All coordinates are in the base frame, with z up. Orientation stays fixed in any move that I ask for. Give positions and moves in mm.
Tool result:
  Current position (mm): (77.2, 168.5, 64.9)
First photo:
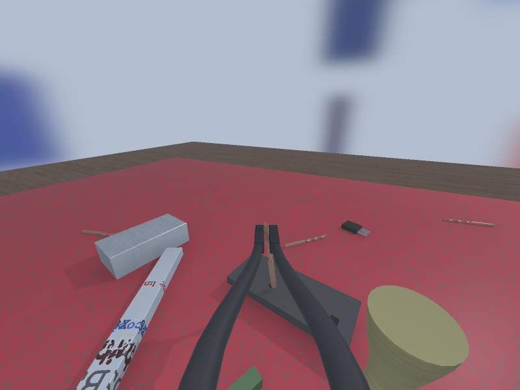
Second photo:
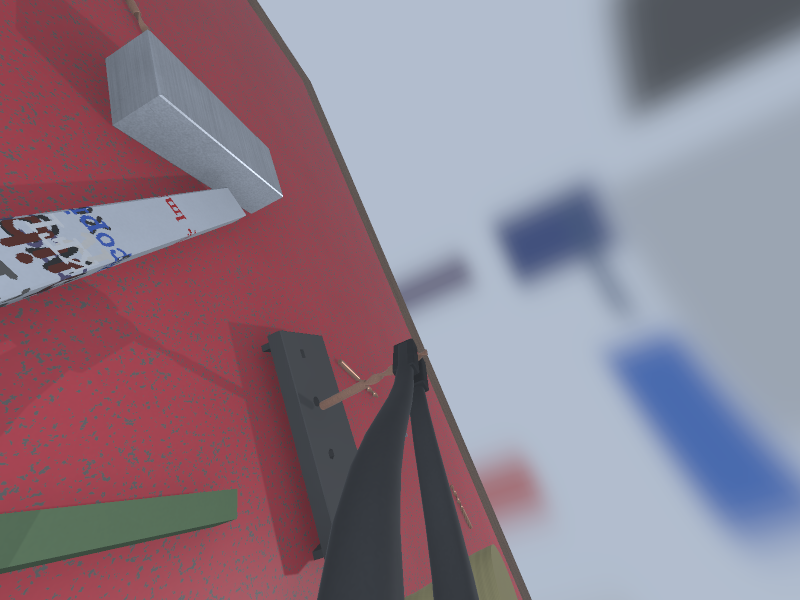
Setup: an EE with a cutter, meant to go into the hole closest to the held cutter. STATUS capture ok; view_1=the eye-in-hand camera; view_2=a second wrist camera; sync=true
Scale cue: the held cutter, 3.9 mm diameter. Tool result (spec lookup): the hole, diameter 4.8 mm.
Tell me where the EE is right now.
(77.2, 168.5, 64.9)
